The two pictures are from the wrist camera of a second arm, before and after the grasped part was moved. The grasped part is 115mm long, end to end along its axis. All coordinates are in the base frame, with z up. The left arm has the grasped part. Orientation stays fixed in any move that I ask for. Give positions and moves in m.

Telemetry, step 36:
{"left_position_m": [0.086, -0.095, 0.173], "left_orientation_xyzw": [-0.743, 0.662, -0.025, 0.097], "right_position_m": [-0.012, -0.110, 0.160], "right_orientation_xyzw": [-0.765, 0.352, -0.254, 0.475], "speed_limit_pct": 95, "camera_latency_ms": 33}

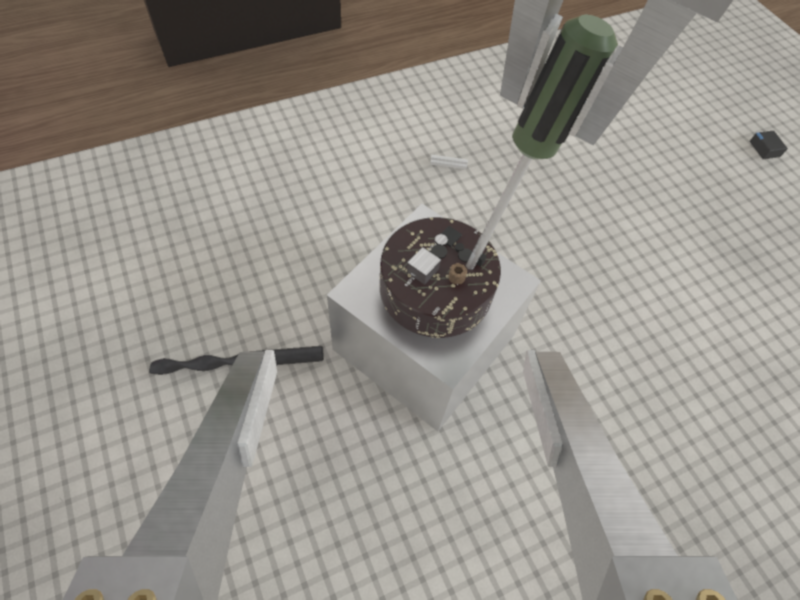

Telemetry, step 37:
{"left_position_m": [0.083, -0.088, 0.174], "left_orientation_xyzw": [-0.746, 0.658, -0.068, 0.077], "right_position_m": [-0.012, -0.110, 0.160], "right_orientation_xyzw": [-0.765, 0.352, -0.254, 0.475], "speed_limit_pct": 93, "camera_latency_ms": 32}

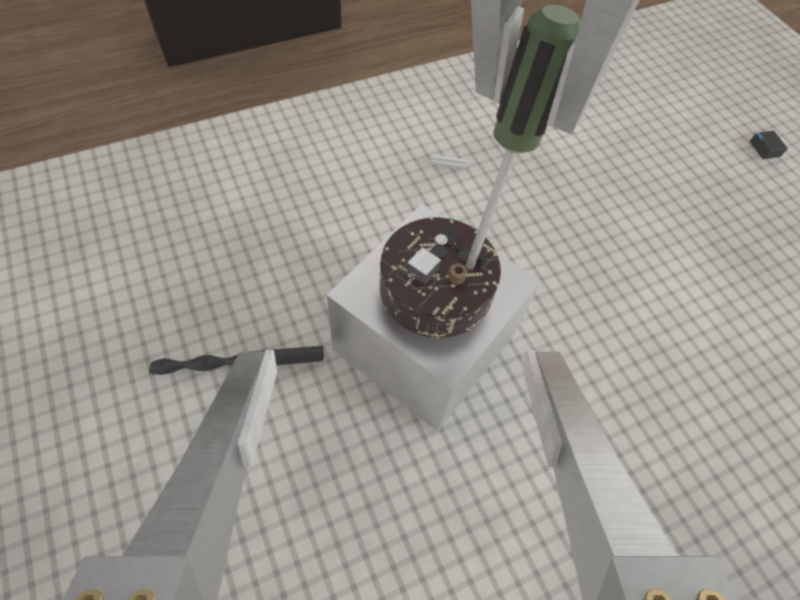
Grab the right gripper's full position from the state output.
[-0.012, -0.110, 0.160]
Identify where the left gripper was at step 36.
[0.086, -0.095, 0.173]
